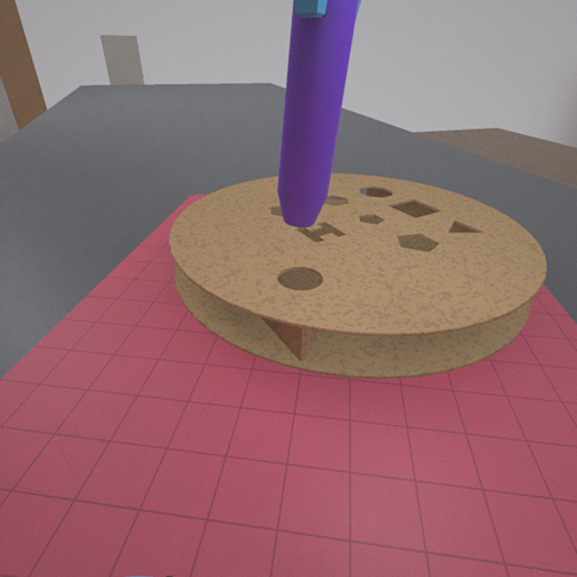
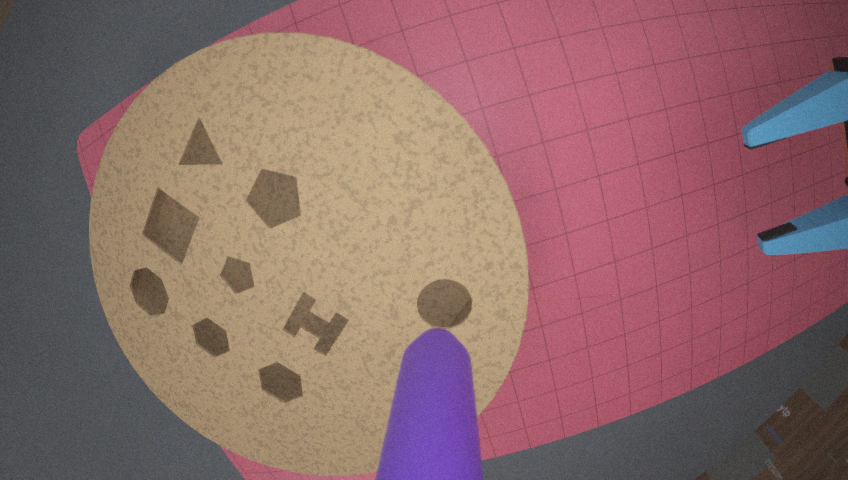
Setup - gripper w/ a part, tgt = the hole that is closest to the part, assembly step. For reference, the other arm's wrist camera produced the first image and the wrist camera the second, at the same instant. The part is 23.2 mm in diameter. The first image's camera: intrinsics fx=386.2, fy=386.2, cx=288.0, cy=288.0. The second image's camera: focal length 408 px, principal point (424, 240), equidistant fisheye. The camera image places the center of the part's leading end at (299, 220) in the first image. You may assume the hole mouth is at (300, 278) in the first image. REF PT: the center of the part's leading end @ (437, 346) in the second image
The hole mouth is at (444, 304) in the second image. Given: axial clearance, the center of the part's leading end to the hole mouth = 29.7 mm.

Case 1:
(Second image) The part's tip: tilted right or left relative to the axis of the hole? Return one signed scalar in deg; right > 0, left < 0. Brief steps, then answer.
Tip at (437, 346)
50 mm back along its center line: (432, 432)
If it were straight, that would be at (435, 444)
The difference has a component of 2.8 px left
At about 3.91 px/mm, that's 2.8 / 3.91 = 0.7 mm
Its rear end leans asin(0.7 / 50) = 1° that way, so its tip points right
Final answer: +1
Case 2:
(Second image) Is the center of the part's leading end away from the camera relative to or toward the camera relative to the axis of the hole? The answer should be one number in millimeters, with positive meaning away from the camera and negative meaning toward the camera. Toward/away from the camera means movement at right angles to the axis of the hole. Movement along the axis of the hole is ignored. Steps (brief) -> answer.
The second image: tip at (437, 346), hole at (444, 304)
The first image: tip at (299, 220), hole at (300, 278)
Let g be the gap along the axis, d the offset away from the second image's camera, and s the offset to the right in the second image
s ≈ -3.0 mm
In the second image it looks 15.3 mm out along the axis: 0.43 g + 0.9 d + 0.02 s = 15.3
In the first image it looks 27.4 mm out along the axis: 0.86 g + 0.19 d - 0.48 s = 27.4
Solving: g = 29.5 mm, d = 3.0 mm
Final answer: +3.0
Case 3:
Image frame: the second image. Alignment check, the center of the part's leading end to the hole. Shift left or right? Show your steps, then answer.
Tip at (437, 346), hole at (444, 304)
Gap along the axis ≈ 29.7 mm
Pushed straight in, it lands at (437, 310)
Its miss has a component of 6.9 px left
Scale that way ≈ 2.34 px/mm
Offset = 6.9 / 2.34 = 2.9 mm
Final answer: right
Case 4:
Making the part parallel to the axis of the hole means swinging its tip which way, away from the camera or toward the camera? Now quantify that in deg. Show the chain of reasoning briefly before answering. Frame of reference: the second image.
If it were straight, the part would be seen about 31° from end-on
It's seen about 26° from end-on
Its rear end leans 31 - 26 = 5° toward the camera, so its tip points away from the camera
Final answer: toward, 5°
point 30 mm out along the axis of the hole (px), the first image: (302, 223)
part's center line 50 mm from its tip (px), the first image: (312, 107)
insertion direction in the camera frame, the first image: [-0.01, 0.84, 0.54]
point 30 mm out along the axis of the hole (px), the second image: (445, 340)
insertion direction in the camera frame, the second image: [0.04, -0.28, 0.96]
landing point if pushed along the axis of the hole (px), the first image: (297, 274)
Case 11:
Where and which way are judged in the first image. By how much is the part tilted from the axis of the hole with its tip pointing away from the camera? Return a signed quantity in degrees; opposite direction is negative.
+1
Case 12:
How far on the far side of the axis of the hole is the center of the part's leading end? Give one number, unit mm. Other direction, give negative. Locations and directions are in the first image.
+3.9
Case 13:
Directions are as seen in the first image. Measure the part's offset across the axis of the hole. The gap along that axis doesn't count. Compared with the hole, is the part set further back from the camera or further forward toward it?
Further back
